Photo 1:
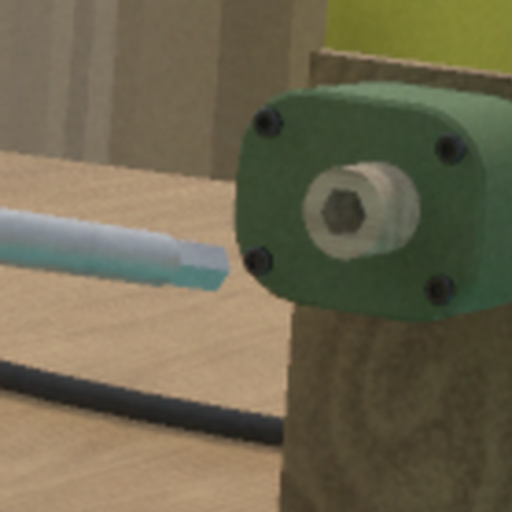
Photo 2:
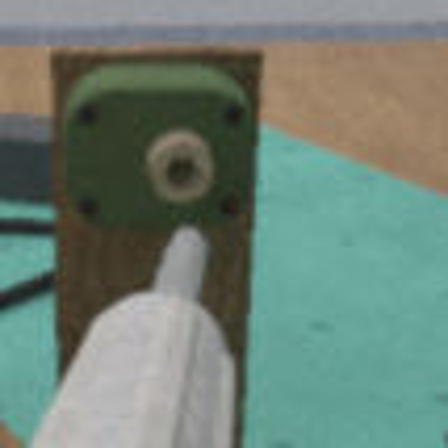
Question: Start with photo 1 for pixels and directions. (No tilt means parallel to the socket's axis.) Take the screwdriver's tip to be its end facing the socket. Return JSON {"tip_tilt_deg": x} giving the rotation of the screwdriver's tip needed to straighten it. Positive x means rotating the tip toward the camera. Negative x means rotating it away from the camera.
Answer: {"tip_tilt_deg": -3.3}

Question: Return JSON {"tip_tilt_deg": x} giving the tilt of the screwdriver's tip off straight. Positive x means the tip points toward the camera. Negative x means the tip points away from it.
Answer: {"tip_tilt_deg": 3.3}

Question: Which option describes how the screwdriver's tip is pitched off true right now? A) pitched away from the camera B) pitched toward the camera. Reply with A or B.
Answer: B

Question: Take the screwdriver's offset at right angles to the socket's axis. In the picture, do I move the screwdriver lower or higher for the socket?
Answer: Move it higher in the picture.

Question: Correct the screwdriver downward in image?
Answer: No

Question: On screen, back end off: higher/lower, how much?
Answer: Higher, 12.1°

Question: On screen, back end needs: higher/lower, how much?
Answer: Lower, 12.1°

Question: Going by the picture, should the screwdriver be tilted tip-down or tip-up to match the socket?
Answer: tip-up

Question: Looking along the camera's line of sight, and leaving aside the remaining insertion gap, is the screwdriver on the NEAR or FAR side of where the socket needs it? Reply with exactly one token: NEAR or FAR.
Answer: FAR
